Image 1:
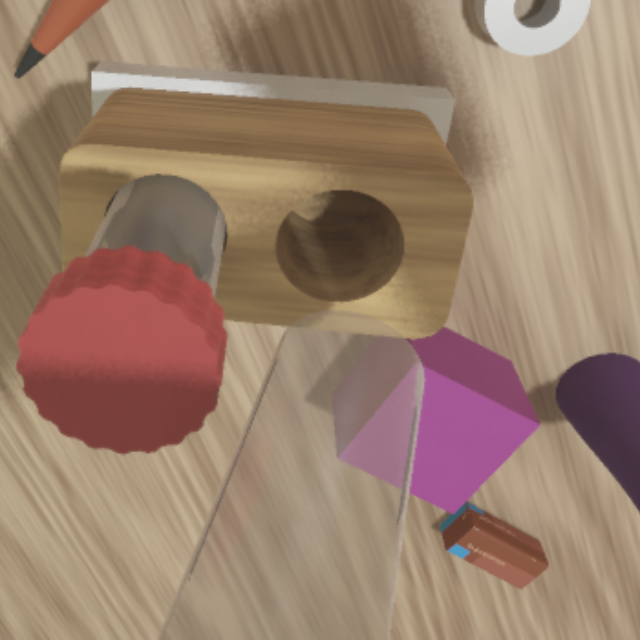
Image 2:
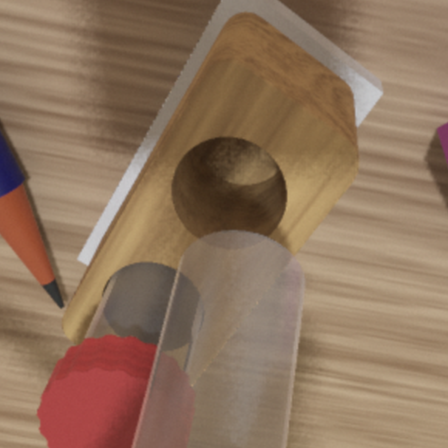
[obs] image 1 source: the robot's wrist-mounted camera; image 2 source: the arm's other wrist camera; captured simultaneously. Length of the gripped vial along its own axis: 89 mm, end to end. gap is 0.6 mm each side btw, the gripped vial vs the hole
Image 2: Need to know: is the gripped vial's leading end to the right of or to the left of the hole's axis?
Right
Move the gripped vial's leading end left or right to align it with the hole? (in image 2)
Left
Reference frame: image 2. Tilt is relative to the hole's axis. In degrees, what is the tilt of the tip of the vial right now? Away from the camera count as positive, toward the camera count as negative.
-15°
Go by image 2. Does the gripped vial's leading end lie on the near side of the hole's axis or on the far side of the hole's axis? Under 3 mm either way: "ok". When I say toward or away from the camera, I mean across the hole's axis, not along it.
ok
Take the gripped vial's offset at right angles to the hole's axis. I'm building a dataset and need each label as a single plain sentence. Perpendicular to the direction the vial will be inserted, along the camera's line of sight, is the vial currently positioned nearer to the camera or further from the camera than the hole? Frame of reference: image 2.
It is positioned further from the camera.
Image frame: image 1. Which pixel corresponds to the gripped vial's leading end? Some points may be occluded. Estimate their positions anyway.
(349, 366)
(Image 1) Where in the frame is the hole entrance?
(339, 247)
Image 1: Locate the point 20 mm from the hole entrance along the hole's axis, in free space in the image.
(346, 297)
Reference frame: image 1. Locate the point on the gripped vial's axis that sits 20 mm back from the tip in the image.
(326, 449)
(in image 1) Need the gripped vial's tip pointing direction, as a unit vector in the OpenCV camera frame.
[0.34, -0.47, 0.82]
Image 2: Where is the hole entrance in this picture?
(229, 195)
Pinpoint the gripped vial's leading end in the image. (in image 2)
(241, 277)
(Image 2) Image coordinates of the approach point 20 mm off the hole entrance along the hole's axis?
(219, 234)
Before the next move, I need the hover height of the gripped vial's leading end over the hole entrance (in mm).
33
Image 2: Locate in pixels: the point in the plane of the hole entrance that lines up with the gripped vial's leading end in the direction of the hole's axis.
(253, 210)
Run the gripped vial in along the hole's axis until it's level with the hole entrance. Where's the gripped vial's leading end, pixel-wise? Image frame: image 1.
(337, 274)
